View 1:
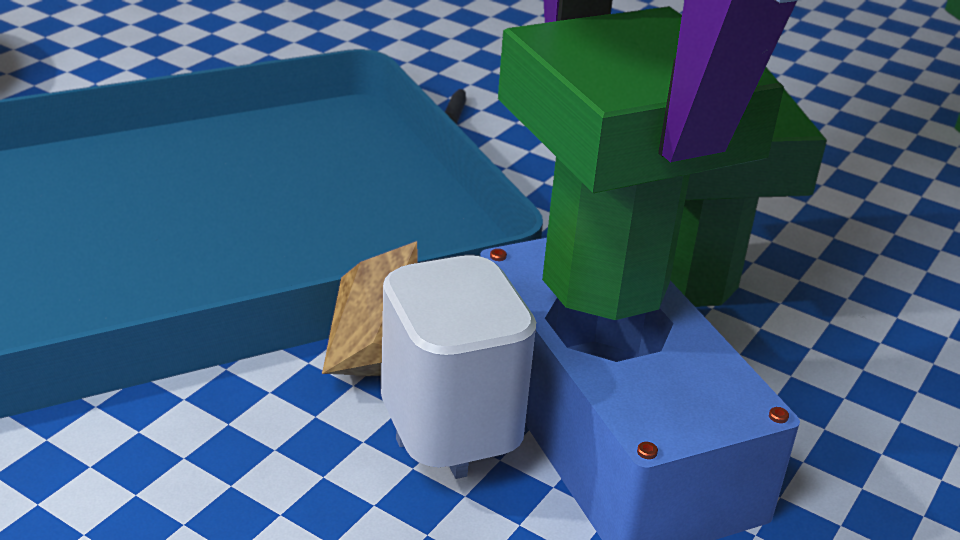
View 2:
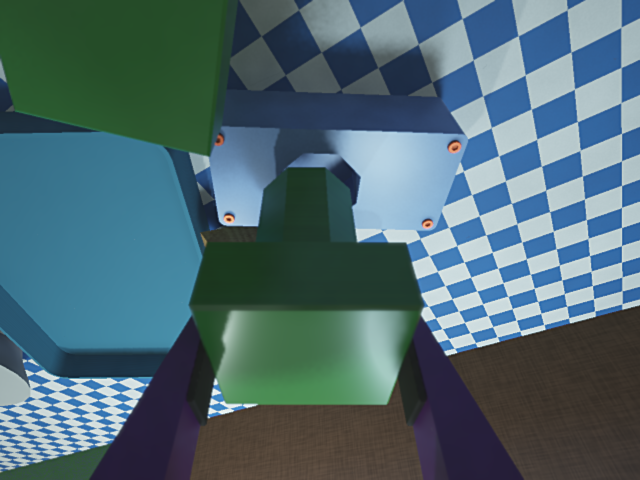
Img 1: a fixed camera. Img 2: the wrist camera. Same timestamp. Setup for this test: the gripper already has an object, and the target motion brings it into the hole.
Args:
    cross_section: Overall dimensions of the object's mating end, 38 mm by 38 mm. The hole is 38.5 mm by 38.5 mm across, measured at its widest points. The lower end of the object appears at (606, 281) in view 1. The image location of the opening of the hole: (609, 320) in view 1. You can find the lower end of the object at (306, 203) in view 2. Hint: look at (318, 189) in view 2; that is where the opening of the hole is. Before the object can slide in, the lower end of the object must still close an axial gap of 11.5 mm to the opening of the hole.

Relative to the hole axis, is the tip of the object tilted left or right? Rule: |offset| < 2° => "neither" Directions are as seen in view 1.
neither
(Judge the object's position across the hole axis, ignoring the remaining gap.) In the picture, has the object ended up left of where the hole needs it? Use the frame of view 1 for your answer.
Yes
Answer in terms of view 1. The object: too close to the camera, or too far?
Too far
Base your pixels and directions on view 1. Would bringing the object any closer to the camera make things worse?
No
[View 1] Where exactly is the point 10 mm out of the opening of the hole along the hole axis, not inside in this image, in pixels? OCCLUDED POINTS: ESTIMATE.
(613, 295)
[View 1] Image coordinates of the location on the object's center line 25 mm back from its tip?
(616, 214)
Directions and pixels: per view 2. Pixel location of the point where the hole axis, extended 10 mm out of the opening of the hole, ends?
(319, 202)
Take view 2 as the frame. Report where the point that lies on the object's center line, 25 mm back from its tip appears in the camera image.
(306, 241)
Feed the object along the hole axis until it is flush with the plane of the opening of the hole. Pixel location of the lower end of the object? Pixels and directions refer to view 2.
(306, 188)
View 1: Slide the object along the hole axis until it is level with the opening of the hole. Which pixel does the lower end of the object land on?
(601, 310)
